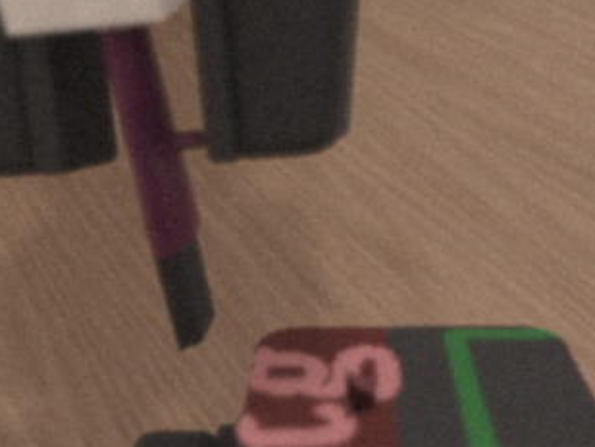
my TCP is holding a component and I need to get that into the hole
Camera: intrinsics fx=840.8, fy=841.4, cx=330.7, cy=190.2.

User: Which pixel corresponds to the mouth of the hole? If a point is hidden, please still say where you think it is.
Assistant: [360, 392]

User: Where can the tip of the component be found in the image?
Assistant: [200, 328]

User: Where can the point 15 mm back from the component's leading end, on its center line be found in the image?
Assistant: [158, 161]

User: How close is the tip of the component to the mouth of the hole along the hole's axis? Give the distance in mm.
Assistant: 2 mm

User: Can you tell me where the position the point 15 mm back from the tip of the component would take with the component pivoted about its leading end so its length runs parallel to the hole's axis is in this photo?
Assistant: [188, 146]

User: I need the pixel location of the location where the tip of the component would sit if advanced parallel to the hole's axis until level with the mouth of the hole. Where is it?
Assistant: [201, 354]

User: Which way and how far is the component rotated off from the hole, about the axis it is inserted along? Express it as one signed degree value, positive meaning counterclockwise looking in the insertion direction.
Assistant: -8°

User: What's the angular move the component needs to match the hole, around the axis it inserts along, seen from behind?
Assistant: 8 degrees counterclockwise

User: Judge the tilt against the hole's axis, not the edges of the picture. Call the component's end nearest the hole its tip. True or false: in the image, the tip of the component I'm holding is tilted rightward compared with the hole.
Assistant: True

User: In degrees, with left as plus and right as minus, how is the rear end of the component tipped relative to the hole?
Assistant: +8°

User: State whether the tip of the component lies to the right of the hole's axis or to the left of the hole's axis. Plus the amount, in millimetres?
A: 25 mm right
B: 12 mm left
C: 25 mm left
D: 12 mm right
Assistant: B

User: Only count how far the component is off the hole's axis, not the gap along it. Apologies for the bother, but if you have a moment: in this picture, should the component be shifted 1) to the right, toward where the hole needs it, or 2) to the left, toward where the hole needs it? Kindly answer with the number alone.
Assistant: 1

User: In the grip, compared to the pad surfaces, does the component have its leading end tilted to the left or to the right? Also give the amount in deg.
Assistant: Left, 1°

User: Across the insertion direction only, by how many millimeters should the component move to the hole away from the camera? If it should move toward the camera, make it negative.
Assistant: -8 mm

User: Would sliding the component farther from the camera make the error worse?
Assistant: Yes

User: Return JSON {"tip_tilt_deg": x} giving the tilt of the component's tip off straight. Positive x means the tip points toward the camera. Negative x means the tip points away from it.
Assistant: {"tip_tilt_deg": -11}

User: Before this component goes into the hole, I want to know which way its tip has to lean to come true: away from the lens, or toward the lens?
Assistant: Toward the lens
